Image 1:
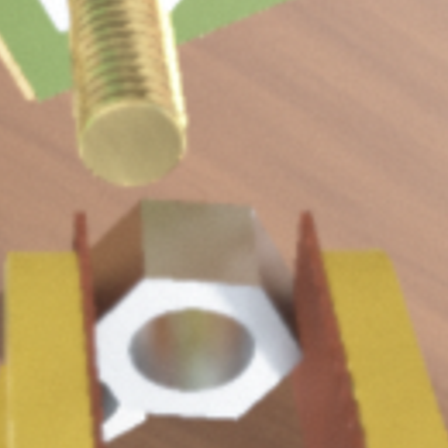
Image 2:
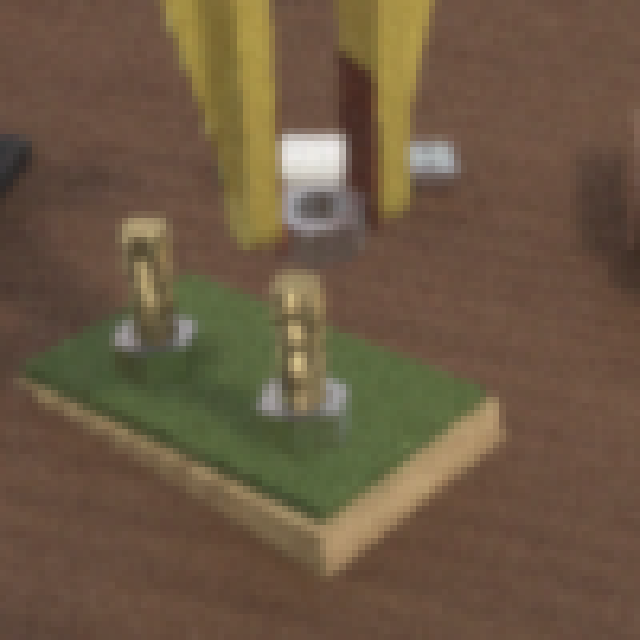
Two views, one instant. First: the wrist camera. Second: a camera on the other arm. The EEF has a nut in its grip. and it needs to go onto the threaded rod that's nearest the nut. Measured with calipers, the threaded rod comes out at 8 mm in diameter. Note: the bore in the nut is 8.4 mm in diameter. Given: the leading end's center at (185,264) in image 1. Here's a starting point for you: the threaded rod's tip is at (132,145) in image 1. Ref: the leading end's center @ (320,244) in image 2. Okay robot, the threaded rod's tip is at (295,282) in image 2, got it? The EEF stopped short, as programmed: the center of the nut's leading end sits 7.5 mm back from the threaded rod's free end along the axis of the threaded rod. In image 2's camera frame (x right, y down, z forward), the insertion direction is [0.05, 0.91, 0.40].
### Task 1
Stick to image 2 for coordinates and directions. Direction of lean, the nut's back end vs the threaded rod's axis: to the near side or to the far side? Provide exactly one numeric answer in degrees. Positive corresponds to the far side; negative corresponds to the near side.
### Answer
-6
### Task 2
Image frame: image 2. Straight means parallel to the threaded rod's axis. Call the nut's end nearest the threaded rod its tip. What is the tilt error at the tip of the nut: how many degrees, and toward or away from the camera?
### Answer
6° away from the camera
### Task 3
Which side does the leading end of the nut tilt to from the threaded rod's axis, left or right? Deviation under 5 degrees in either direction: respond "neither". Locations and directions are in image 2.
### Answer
neither
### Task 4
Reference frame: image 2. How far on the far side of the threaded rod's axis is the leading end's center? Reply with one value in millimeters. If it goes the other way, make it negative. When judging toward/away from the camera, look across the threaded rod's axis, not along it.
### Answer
-2
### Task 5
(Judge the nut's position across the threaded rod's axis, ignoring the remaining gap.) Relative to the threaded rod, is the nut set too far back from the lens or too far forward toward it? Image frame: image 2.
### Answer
Too far forward toward the lens, 2 mm.
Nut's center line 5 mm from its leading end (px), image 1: (190,326)
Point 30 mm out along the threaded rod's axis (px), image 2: (283,102)
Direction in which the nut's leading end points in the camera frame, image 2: [0.05, 0.87, 0.50]
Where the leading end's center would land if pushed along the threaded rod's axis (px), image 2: (323,288)
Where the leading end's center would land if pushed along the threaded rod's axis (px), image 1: (173,185)
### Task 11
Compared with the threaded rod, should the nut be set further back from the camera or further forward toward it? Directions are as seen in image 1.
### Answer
Further forward
